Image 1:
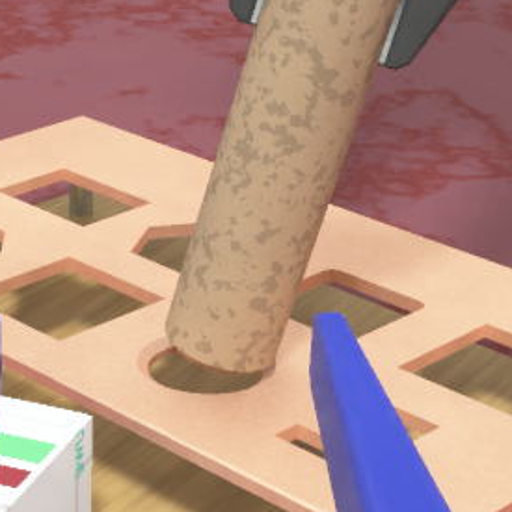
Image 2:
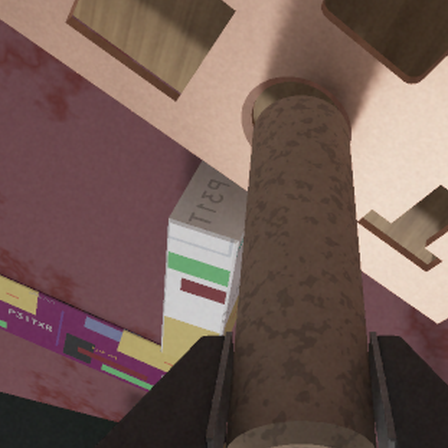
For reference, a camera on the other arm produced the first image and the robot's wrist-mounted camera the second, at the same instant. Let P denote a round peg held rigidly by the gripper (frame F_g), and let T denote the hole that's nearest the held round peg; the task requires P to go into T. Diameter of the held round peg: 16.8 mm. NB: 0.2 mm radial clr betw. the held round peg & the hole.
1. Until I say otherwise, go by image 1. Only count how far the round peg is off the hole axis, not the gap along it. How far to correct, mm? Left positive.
2 mm
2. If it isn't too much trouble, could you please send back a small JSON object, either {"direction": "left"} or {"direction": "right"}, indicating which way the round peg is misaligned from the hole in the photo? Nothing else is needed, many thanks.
{"direction": "right"}
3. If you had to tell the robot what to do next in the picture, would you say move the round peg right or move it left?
I'd say move it left.
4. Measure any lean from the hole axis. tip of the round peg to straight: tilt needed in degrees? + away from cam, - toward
-2.5°
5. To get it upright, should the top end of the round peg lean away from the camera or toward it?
away
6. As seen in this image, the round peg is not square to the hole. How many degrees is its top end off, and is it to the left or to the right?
13.8 degrees, to the right
